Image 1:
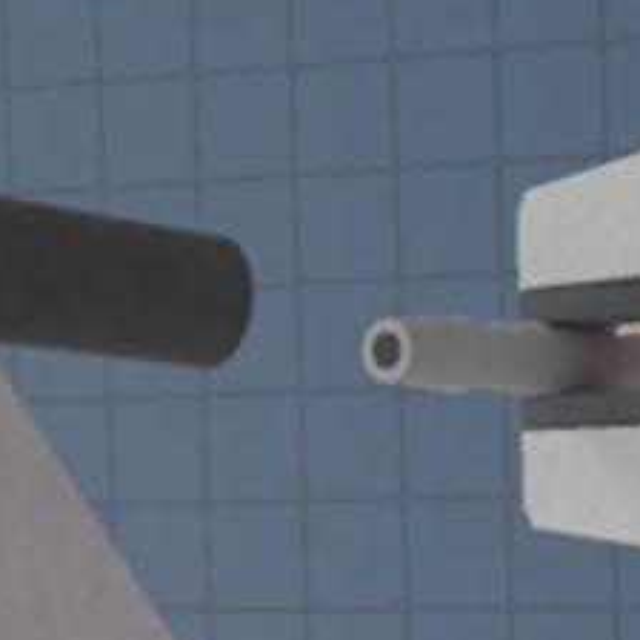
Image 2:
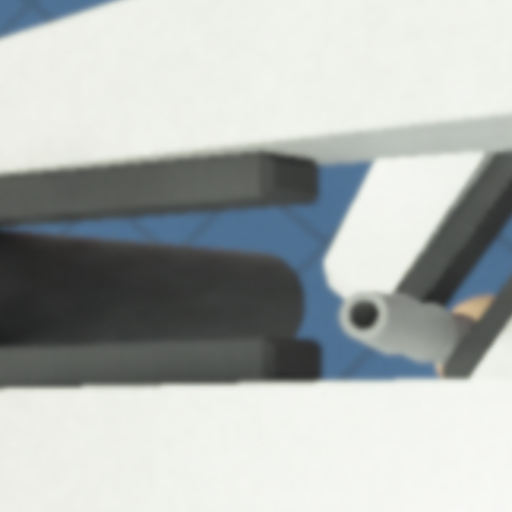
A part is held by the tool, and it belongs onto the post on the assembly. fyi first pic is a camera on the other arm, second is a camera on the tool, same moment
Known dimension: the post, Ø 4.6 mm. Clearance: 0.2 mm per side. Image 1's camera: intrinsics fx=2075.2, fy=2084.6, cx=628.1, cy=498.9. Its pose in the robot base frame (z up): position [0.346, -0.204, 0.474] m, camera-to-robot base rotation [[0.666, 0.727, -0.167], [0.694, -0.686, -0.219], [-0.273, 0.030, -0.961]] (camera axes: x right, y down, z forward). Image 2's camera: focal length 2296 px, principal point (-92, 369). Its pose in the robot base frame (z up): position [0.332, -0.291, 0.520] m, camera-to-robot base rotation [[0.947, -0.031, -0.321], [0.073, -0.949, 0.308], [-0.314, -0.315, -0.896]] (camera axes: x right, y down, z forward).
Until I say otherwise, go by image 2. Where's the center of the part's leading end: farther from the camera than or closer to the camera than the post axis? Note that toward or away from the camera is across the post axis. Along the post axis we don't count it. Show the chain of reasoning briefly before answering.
Image 2: leading end at (261, 305), post at (363, 314)
Image 1: leading end at (216, 303), post at (386, 350)
Let g be the gap along the axis, d the offset away from image 2's camera, and s the offset downward in image 2
s ≈ 1.3 mm
In image 2 it looks 6.7 mm out along the axis: 0.36 g + 0.93 d - 0.01 s = 6.7
In image 1 it looks 9.2 mm out along the axis: 0.65 g + 0.35 d + 0.67 s = 9.2
Solving: g = 11.3 mm, d = 2.9 mm
So: farther
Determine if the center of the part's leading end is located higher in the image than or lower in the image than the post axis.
lower
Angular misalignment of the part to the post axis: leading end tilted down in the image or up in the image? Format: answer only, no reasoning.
up
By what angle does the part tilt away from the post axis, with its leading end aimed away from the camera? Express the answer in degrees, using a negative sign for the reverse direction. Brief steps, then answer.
Leading end at (261, 305)
20 mm back along its center line: (89, 295)
If it were straight, that would be at (133, 271)
The difference has a component of 38.5 px farther from the camera
At about 14.53 px/mm, that's 38.5 / 14.53 = 2.6 mm
Its back end leans asin(2.6 / 20) = 7° that way, so its leading end points closer to the camera
So: -7
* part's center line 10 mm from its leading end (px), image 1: (51, 277)
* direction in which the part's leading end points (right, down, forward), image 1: [0.68, 0.06, 0.73]
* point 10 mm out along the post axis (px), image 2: (312, 299)
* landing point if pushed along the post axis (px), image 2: (321, 321)
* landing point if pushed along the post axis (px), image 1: (355, 313)
